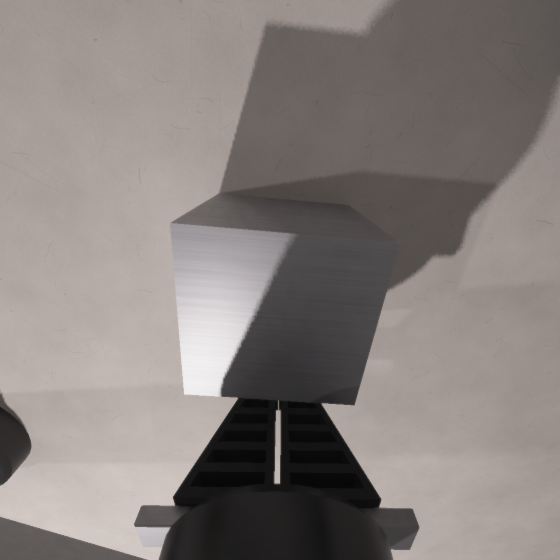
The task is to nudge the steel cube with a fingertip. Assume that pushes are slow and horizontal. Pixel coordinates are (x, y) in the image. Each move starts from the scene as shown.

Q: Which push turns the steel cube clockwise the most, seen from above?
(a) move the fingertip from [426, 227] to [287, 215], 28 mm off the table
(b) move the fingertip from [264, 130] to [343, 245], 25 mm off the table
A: (b)
